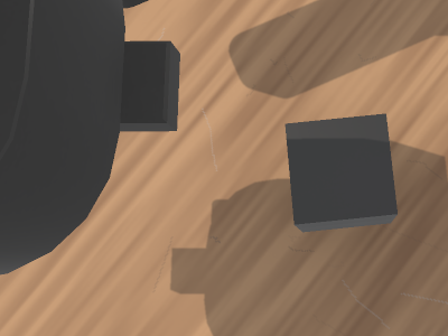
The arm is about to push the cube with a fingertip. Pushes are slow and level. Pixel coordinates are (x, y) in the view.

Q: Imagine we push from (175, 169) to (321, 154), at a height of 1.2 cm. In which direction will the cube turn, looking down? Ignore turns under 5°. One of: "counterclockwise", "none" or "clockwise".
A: clockwise
